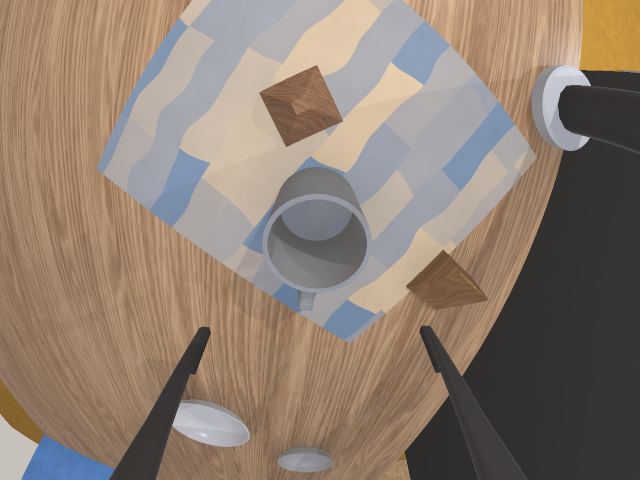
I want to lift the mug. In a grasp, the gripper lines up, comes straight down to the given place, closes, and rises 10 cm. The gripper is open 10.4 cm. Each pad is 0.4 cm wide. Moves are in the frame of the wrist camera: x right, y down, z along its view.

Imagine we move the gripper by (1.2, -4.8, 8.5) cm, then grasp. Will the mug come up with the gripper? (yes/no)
yes
